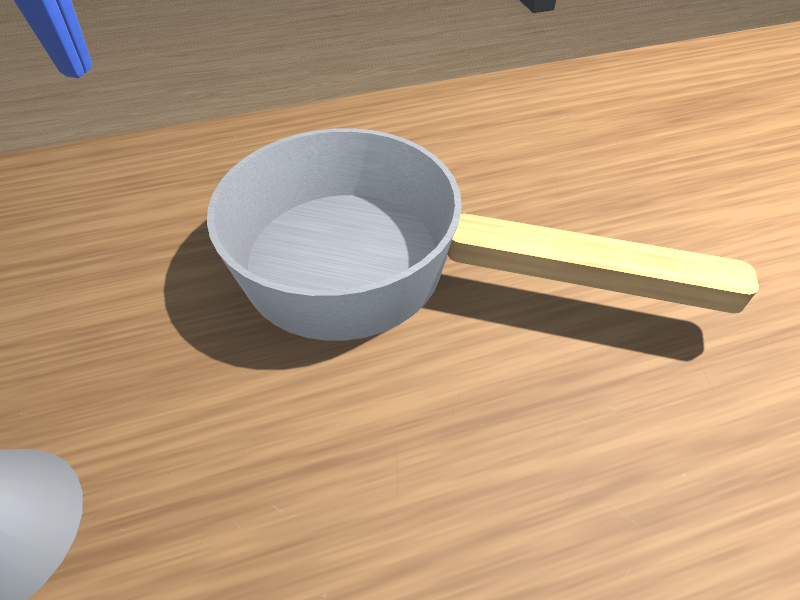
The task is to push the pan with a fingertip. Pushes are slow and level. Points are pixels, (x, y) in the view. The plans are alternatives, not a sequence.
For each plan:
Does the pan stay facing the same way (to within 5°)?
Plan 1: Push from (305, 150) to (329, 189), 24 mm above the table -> Yes
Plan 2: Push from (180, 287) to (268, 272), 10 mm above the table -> Yes
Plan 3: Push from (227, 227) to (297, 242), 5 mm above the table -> Yes
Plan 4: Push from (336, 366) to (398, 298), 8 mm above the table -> No
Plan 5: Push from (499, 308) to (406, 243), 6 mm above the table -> No
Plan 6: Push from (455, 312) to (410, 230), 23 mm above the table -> No
